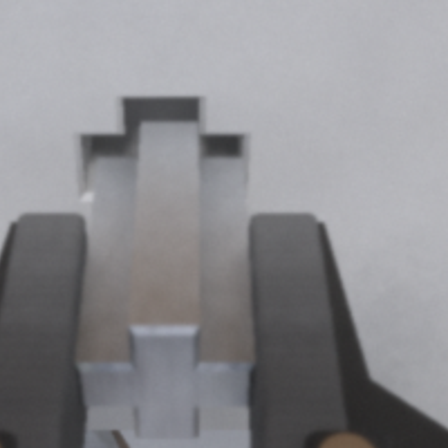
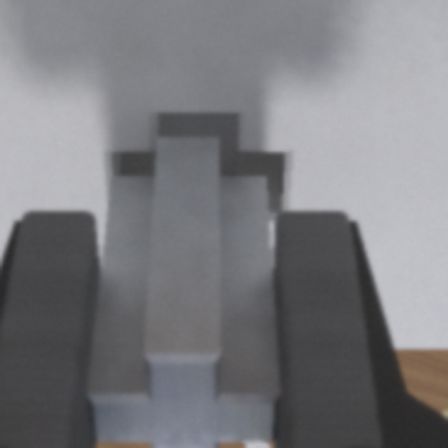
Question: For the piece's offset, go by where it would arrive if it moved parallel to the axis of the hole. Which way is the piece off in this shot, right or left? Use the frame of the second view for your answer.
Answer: It's off to the left.
